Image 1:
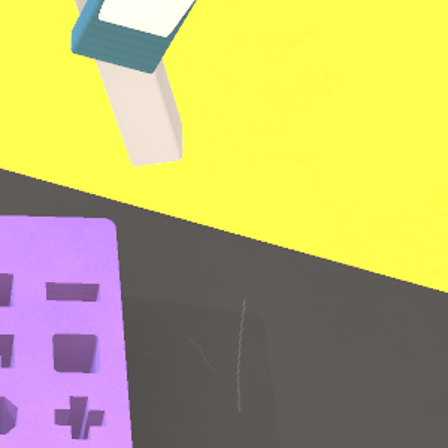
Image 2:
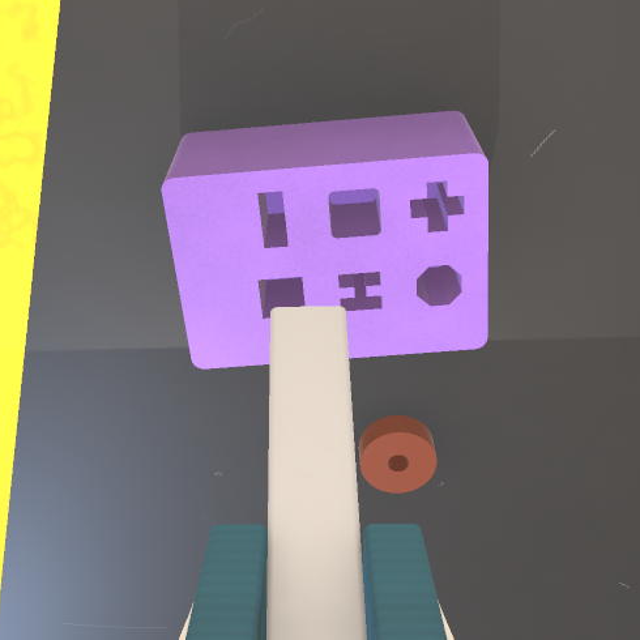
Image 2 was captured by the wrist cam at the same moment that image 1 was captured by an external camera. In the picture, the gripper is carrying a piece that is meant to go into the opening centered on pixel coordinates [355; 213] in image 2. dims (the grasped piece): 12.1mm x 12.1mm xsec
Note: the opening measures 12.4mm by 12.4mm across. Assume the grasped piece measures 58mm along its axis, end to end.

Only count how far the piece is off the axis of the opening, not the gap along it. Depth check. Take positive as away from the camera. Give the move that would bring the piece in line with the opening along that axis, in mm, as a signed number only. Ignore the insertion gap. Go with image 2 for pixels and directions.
+11.2
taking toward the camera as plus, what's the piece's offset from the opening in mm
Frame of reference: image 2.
+11.2 mm
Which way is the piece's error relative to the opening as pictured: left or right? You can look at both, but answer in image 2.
Left
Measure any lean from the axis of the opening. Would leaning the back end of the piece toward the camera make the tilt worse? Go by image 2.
No
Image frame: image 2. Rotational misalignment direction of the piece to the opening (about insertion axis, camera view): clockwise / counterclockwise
clockwise
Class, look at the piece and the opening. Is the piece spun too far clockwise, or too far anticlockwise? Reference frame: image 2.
clockwise
